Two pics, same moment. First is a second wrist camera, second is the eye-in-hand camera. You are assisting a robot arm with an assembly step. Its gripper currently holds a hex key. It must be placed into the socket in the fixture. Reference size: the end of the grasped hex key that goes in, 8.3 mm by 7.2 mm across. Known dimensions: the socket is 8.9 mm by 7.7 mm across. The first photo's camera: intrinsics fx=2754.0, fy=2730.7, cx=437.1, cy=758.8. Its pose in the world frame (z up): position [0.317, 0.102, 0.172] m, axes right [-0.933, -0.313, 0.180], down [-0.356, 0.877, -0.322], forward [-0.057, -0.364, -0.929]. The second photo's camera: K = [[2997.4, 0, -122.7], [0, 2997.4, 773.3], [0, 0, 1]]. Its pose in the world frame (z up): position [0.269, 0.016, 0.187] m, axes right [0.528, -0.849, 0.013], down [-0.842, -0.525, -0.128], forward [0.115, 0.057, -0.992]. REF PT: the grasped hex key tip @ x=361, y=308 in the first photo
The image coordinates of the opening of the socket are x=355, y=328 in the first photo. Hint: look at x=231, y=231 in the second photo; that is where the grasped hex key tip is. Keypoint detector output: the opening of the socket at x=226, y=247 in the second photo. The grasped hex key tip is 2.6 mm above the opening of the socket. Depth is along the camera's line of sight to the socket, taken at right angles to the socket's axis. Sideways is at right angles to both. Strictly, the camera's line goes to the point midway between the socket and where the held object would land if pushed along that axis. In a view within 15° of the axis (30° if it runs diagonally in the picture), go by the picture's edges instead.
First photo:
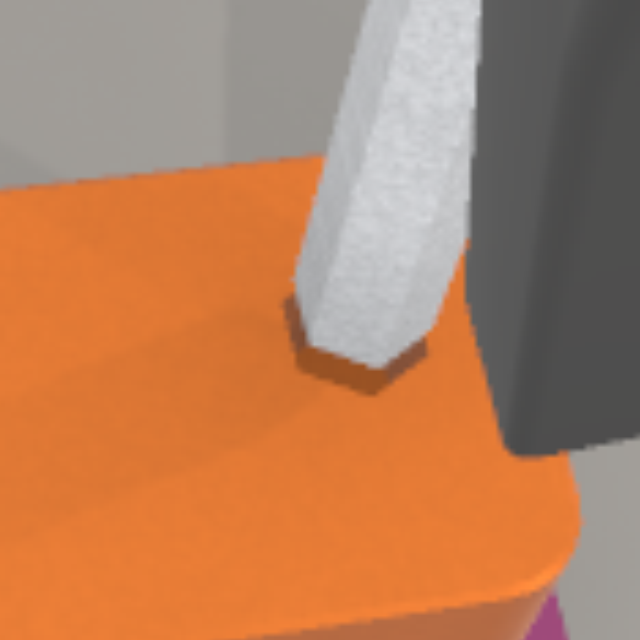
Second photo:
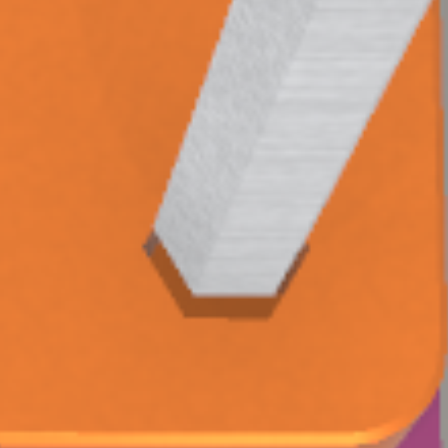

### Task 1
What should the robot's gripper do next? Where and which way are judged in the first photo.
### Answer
It's lined up and straight, so slide it straight in.
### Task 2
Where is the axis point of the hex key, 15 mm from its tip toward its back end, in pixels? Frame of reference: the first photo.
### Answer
x=406, y=169
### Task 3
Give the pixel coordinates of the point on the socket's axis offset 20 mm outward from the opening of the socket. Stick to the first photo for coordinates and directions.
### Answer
x=415, y=144
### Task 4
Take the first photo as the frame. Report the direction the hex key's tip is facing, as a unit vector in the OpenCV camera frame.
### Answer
[-0.18, 0.33, 0.93]
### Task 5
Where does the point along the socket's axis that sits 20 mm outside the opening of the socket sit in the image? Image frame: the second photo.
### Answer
x=281, y=117
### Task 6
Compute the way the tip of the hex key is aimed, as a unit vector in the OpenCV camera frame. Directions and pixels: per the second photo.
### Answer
[-0.02, 0.13, 0.99]
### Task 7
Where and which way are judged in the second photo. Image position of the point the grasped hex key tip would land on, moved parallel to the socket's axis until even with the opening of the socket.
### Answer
x=225, y=246
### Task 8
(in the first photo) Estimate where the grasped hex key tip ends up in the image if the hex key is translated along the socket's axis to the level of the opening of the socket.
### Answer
x=354, y=329
